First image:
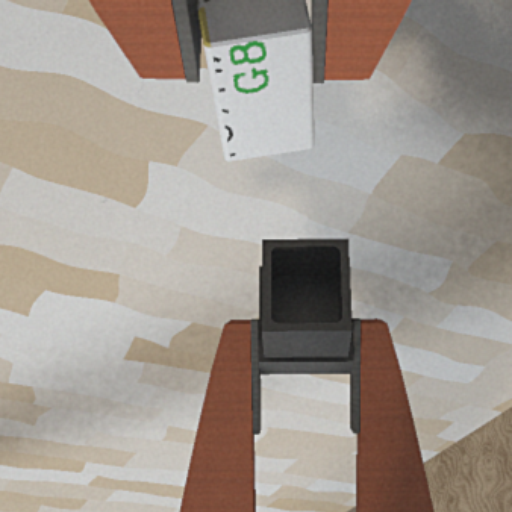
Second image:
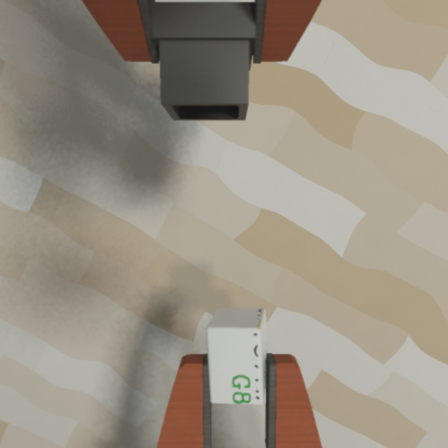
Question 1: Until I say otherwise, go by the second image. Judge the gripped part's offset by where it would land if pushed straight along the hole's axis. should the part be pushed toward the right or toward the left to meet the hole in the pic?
toward the left
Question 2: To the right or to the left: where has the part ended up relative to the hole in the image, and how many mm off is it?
To the right, 9.0 mm
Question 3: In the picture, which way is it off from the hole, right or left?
right
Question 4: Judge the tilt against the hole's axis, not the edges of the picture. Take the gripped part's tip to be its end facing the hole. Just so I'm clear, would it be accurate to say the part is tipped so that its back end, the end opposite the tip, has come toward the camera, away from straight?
No
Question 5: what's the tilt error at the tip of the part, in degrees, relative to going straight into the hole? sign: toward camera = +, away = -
+3°
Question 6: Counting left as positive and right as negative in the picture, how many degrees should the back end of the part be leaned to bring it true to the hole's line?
2°
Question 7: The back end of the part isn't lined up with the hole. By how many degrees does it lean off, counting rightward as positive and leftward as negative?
+2°
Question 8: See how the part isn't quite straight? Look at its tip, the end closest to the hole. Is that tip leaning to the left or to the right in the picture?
Left
